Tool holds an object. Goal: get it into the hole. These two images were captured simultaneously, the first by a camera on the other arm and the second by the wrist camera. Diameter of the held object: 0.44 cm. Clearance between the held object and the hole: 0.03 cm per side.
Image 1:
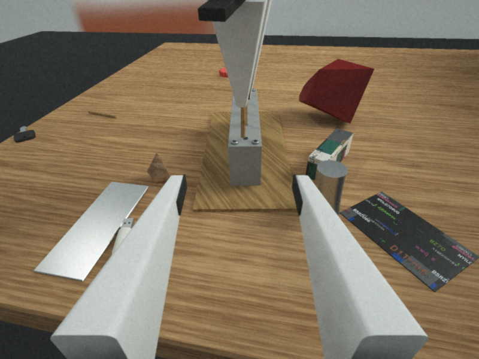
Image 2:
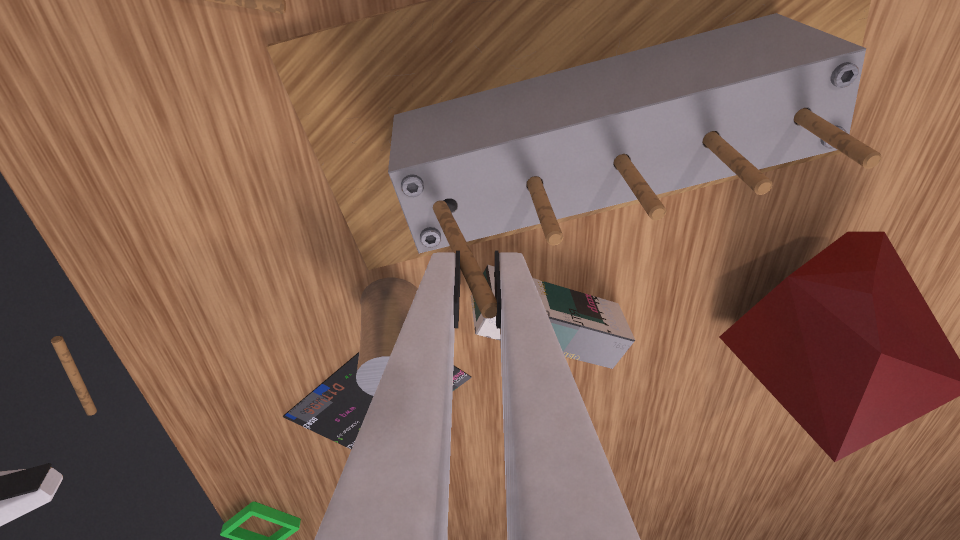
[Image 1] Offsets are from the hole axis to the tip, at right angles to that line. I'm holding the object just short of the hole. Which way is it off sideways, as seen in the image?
Left.
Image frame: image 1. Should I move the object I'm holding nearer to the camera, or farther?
I should move it farther.
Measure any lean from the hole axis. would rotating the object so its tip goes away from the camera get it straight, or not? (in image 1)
yes
